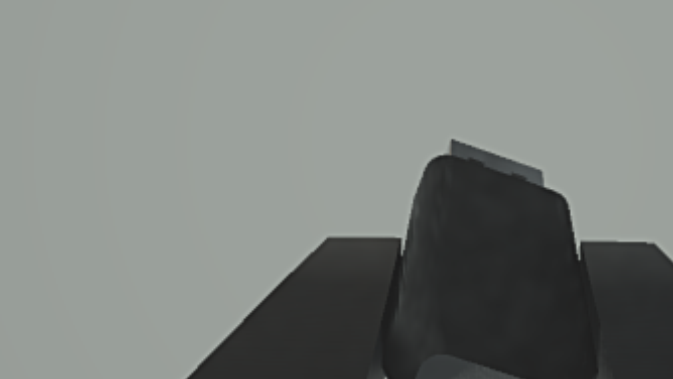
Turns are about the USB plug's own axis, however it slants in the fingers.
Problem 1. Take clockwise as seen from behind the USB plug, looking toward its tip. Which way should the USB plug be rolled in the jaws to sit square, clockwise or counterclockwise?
counterclockwise
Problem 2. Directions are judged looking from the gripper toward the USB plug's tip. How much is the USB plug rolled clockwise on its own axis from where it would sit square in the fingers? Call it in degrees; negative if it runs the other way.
+19.2
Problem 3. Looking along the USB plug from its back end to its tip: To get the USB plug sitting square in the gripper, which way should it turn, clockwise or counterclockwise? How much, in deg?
19.2 degrees counterclockwise
